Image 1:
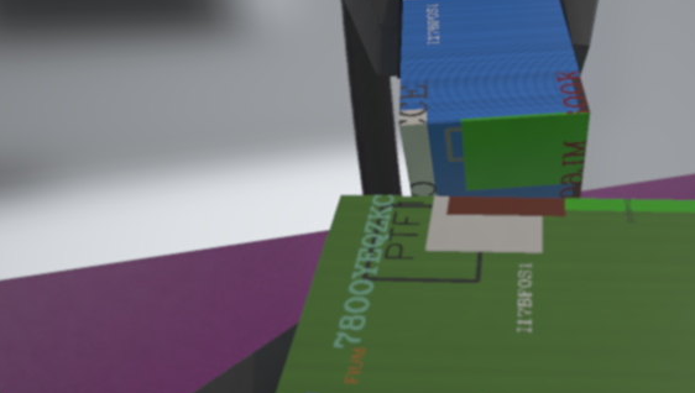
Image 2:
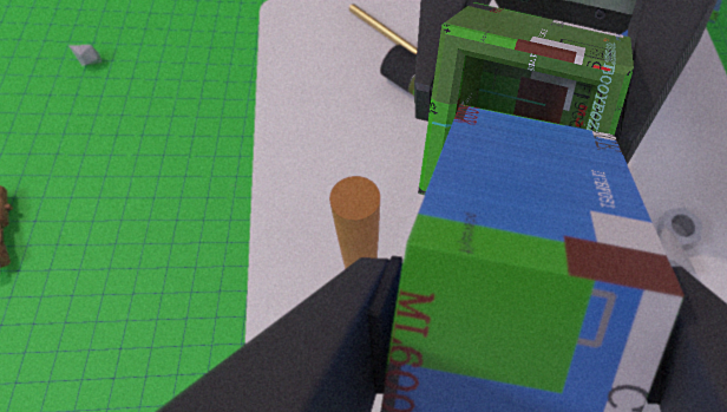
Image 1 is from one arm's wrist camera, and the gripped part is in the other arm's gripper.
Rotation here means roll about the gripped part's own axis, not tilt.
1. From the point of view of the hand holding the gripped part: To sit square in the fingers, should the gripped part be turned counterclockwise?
Yes
